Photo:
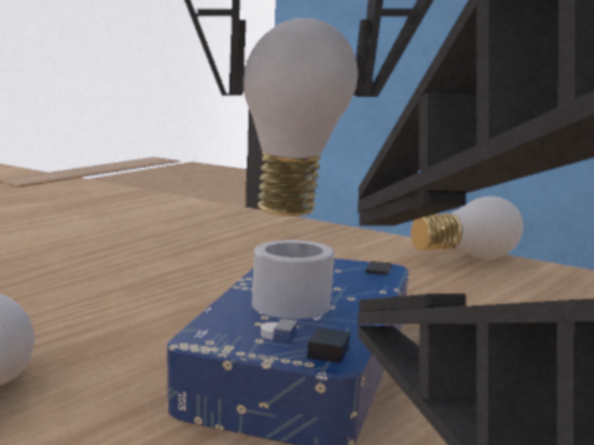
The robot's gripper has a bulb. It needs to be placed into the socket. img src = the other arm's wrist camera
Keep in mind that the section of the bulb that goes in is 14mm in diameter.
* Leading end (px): (286, 208)
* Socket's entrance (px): (293, 249)
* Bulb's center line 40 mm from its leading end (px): (303, 29)
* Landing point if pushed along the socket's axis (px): (284, 254)
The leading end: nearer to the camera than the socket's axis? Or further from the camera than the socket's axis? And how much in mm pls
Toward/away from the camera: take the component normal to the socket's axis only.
Nearer, 5 mm
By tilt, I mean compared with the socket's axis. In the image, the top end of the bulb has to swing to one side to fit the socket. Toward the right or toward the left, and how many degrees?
Toward the left, 3°
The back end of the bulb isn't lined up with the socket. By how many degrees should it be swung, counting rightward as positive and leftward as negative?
-3°
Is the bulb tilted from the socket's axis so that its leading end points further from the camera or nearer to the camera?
Further
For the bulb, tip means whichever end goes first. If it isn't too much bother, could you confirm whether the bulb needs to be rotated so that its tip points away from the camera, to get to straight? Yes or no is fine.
No
